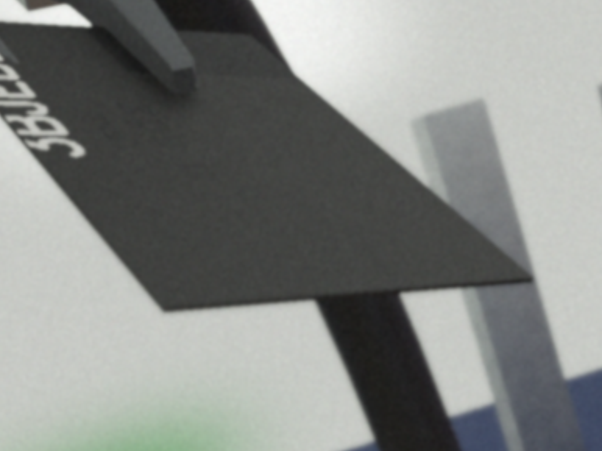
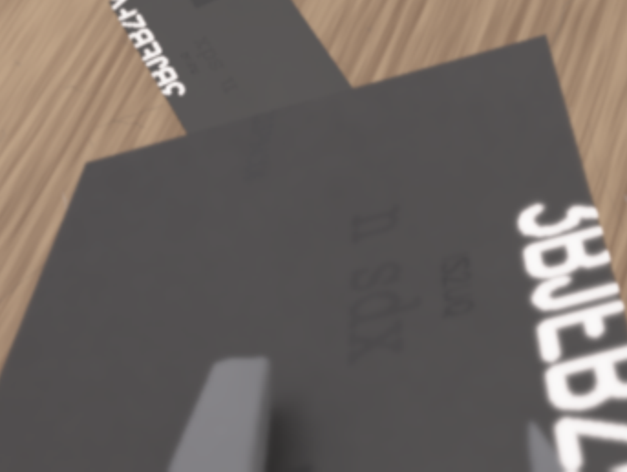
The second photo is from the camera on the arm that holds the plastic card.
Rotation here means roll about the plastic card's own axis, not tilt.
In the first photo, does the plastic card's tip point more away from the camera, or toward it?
Toward
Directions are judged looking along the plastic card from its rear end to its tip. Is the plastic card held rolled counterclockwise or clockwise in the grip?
Counterclockwise
